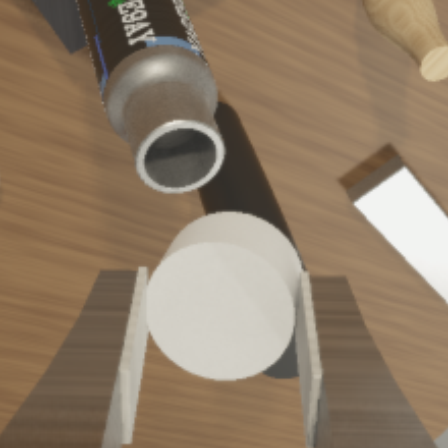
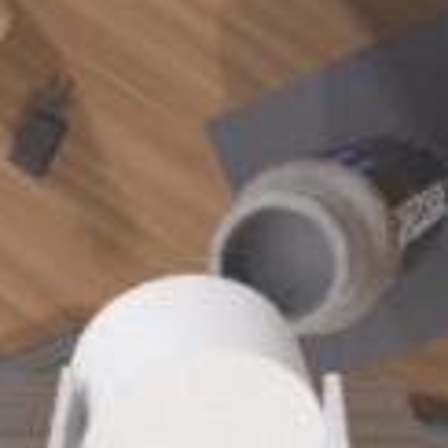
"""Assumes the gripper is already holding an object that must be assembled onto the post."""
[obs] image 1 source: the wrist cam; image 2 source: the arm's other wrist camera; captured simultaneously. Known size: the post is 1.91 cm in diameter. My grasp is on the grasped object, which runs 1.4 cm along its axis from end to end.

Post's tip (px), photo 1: [180, 158]
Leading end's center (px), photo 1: [233, 277]
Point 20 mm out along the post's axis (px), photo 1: [201, 221]
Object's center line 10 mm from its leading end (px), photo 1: [223, 301]
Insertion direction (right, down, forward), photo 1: [-0.23, -0.70, 0.67]
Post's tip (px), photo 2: [277, 266]
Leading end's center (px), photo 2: [184, 374]
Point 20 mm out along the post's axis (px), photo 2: [241, 286]
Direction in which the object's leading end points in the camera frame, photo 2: [-0.15, -0.56, 0.81]
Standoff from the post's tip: 42 mm
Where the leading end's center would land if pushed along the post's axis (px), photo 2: [270, 313]
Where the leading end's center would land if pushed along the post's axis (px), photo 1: [183, 133]
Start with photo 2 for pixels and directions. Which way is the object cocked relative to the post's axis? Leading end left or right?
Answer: Left
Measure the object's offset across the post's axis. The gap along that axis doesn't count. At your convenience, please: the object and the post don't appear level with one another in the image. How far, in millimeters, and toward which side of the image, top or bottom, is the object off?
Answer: Toward the bottom, 6 mm
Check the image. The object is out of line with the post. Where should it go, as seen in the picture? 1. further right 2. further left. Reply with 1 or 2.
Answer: 1
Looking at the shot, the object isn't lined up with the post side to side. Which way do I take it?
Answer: Right
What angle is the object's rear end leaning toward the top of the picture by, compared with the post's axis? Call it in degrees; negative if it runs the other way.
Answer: -22
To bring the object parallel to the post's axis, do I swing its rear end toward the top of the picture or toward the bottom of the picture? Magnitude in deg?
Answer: 22° up
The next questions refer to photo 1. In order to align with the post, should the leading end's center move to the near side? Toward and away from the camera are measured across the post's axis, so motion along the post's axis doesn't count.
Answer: No
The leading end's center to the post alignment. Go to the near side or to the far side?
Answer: Far side
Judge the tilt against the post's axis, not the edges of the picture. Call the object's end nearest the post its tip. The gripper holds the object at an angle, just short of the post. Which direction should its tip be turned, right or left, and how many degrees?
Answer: Left, 17 degrees
